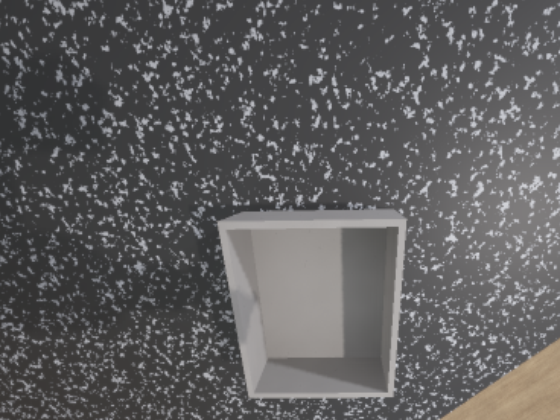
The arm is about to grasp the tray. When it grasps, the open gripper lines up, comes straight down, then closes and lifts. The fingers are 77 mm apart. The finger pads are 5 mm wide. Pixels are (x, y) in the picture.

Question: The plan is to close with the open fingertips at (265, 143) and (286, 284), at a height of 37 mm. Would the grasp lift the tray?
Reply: Yes.
